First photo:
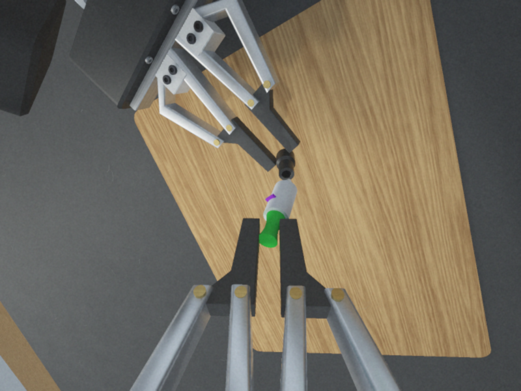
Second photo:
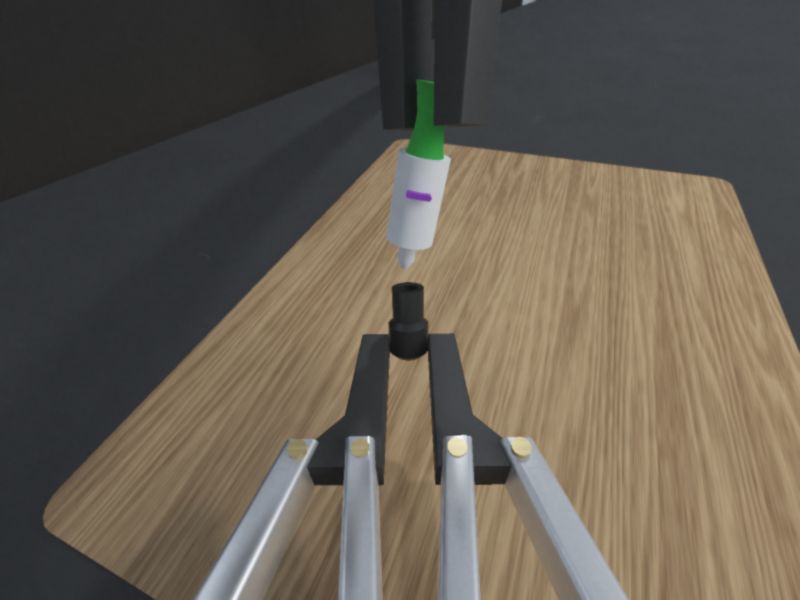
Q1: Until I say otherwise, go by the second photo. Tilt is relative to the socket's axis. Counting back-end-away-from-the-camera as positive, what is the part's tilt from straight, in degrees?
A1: -11 degrees

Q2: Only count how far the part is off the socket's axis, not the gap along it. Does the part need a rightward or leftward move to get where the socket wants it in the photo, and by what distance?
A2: Rightward, 1.0 mm

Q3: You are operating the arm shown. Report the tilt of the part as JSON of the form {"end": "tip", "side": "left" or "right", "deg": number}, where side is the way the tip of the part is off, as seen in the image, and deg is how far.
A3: {"end": "tip", "side": "left", "deg": 10}

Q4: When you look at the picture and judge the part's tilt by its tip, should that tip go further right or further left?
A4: The tip should go further right.

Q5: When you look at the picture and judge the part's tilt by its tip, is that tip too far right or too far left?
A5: The tip is too far left.
